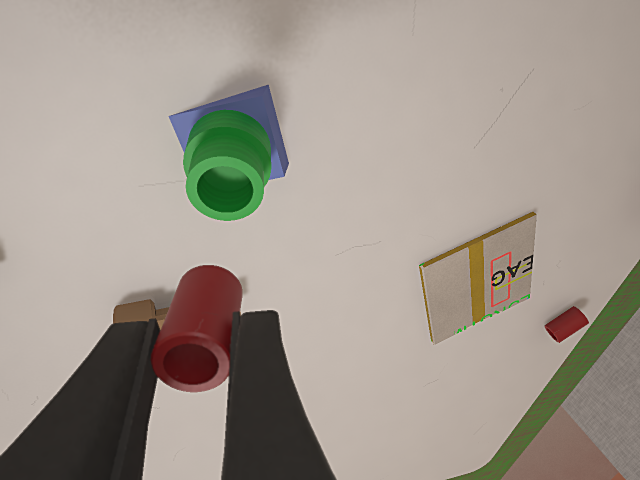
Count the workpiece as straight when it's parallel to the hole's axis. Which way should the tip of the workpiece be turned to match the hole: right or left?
Left

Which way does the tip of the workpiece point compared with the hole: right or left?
Right

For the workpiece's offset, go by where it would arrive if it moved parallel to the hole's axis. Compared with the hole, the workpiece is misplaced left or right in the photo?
Left

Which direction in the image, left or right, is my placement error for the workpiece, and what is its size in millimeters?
Left, 0.6 mm

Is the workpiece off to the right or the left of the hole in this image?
The left

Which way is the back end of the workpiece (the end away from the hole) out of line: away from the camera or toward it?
Toward it

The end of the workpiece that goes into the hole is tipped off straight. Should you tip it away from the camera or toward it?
toward
